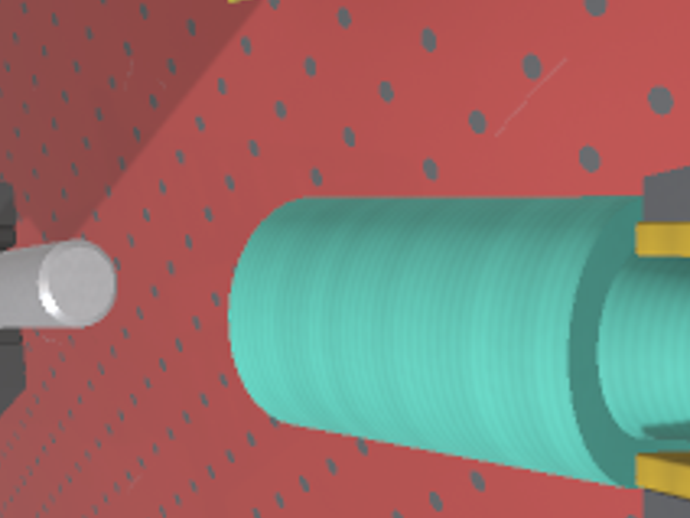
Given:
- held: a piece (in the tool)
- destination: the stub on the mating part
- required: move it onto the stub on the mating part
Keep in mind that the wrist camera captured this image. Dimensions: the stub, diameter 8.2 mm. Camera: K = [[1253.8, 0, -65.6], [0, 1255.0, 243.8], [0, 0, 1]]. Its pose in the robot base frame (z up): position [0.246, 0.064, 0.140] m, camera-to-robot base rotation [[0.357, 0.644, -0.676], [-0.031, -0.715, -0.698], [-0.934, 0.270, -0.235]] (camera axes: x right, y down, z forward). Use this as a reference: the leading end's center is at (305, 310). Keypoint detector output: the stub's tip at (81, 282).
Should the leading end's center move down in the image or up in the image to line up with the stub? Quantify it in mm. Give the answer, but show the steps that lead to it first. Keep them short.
Leading end at (305, 310), stub at (81, 282)
Gap along the axis ≈ 31.6 mm
Pushed straight on, it lands at (102, 317)
Its miss has a component of 35.3 px down in the image
Scale that way ≈ 10.78 px/mm
Offset = 35.3 / 10.78 = 3.3 mm
Answer: Up, 3.3 mm
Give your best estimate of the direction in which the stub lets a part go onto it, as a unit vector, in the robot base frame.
[-0.71, -0.70, 0.09]
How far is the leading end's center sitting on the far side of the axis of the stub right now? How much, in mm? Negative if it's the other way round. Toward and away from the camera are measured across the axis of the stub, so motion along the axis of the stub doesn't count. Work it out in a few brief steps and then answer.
Leading end at (305, 310), stub at (81, 282)
Gap along the axis ≈ 31.6 mm
Pushed straight on, it lands at (102, 317)
Its miss has a component of 18.9 px farther from the camera
Scale that way ≈ 9.76 px/mm
Offset = 18.9 / 9.76 = 1.9 mm
Answer: 1.9
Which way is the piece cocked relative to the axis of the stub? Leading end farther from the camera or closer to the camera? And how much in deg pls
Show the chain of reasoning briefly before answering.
If it were straight, the piece would be seen about 35° from end-on
It's seen about 50° from end-on
Its back end leans 50 - 35 = 15° farther from the camera, so its leading end points closer to the camera
Answer: Closer, 15°
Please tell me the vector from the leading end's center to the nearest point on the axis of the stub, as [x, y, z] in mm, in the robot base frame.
[-2.5, 2.7, 1.1]
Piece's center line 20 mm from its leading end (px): (589, 337)
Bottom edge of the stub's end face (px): (84, 319)
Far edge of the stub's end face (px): (114, 281)
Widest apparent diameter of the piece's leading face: 227 px
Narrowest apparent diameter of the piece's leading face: 152 px
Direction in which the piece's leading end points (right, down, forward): [-0.55, -0.03, 0.84]
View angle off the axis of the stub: 25°
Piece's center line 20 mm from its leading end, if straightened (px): (526, 304)
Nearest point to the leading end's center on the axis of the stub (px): (278, 265)
